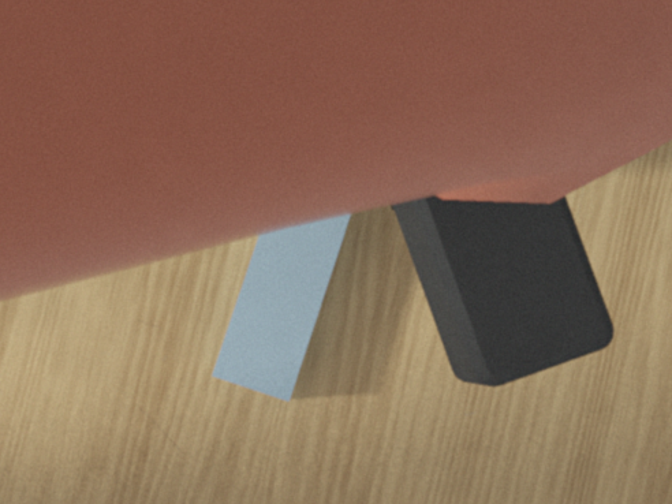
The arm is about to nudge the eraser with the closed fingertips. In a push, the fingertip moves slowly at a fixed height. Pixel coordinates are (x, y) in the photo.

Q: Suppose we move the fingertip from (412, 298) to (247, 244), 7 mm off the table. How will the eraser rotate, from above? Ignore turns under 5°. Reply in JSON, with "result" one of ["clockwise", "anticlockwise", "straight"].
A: {"result": "anticlockwise"}
